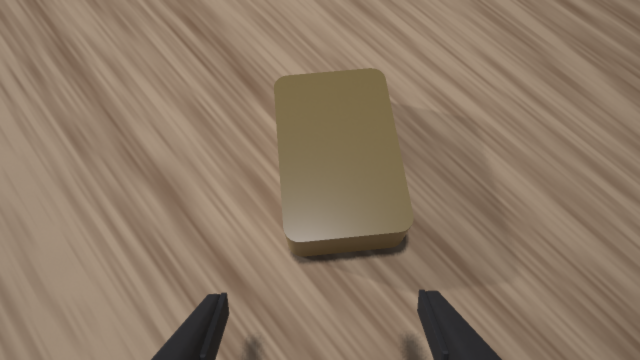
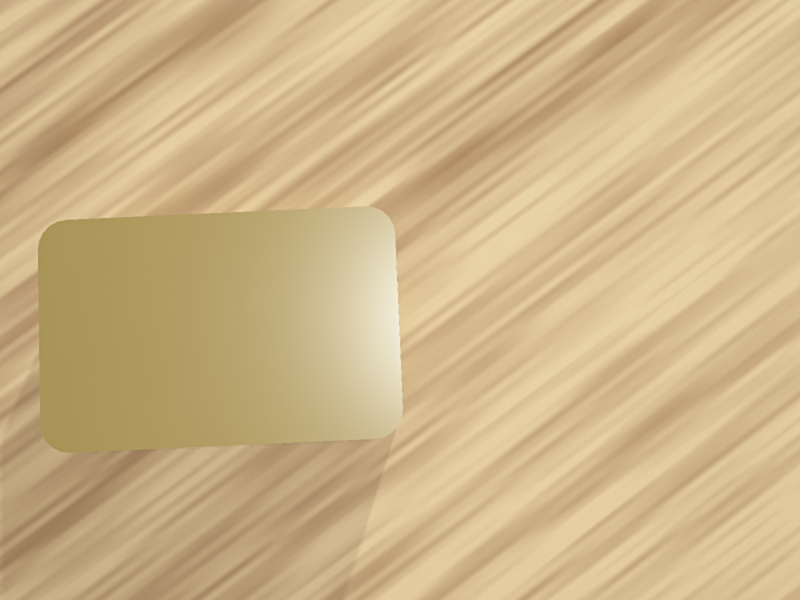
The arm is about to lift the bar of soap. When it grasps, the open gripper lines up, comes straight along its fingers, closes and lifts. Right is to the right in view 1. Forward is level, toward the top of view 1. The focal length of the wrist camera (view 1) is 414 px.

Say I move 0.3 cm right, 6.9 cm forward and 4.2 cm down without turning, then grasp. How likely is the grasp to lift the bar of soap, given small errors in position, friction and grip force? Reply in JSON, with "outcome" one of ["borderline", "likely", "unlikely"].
{"outcome": "unlikely"}
